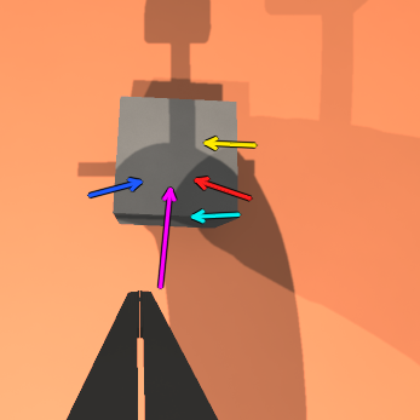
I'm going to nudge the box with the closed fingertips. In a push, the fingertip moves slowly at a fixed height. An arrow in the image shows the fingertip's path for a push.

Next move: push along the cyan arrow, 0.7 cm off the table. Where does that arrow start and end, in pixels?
From [238, 214] to [193, 216]

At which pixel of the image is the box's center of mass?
[171, 169]

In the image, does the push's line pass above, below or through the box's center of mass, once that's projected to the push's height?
Below it

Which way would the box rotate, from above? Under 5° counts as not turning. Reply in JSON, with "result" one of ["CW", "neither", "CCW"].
{"result": "CW"}
